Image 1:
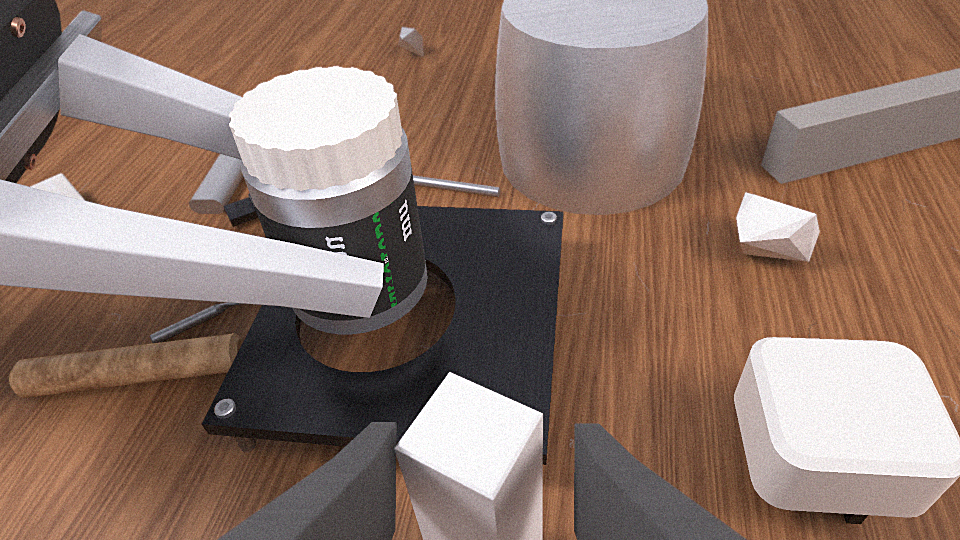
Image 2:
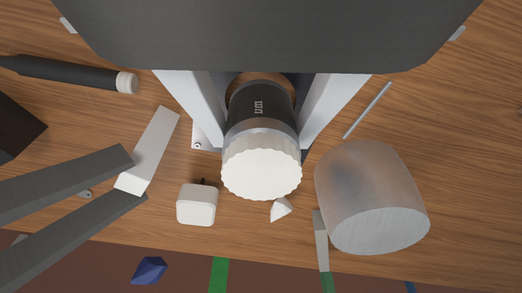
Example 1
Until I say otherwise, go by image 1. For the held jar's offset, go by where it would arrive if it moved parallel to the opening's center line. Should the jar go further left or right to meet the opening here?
right

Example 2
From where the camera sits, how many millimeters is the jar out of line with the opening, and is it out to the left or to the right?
3 mm, to the left
